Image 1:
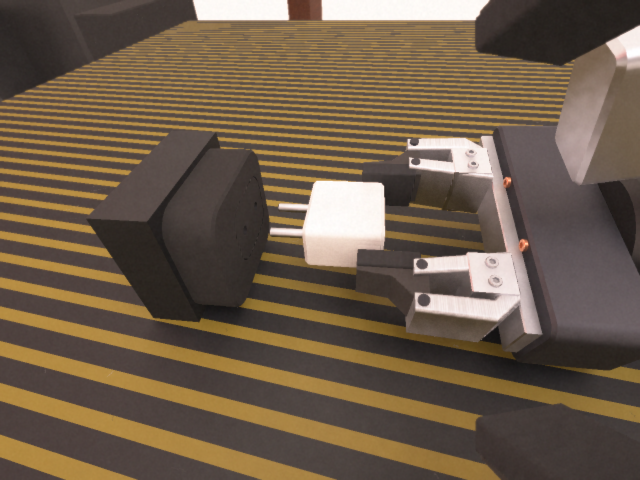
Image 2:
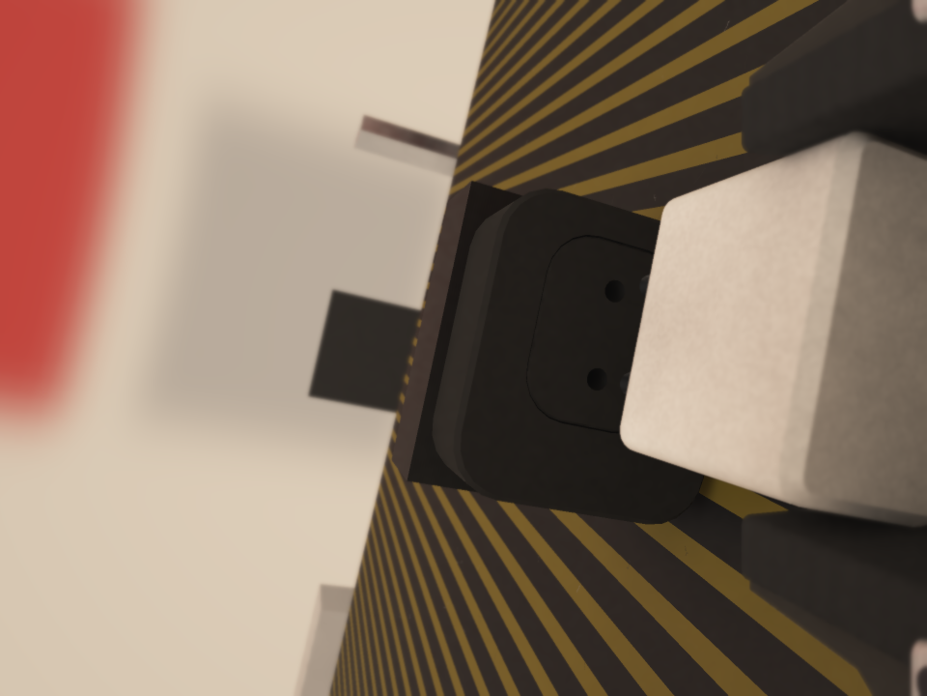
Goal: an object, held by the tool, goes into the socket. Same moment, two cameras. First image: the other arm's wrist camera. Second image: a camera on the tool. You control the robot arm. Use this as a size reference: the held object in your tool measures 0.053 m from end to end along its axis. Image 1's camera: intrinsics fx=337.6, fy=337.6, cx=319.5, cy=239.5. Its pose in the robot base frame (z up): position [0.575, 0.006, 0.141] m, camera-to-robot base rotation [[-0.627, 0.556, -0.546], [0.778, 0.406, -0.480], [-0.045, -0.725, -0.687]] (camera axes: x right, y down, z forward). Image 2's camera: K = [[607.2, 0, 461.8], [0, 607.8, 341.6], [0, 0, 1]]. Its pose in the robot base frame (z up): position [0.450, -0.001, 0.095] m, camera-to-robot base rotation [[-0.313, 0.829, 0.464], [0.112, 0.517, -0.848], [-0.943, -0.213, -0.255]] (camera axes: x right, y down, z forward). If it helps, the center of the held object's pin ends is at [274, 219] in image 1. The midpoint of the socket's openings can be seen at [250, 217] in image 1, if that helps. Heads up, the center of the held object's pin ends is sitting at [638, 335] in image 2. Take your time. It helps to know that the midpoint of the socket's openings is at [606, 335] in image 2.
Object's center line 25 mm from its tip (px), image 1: [324, 221]
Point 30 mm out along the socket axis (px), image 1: [309, 220]
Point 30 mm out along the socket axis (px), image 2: [695, 334]
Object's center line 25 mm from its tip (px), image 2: [727, 334]
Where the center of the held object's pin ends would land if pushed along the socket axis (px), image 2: [607, 335]
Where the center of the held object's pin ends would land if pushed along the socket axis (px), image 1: [250, 218]

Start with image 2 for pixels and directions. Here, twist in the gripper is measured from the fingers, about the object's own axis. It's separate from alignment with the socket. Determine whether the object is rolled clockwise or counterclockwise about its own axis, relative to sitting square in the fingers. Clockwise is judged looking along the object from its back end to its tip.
Clockwise

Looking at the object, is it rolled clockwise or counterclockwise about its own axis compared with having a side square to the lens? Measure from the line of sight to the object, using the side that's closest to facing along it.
Clockwise

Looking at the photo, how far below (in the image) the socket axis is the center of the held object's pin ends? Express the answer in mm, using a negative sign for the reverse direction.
0

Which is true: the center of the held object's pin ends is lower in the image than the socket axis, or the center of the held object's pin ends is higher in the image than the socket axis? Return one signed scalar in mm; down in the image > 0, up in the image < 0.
0

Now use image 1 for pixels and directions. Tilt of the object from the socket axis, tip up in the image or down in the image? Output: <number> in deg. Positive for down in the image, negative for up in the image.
0
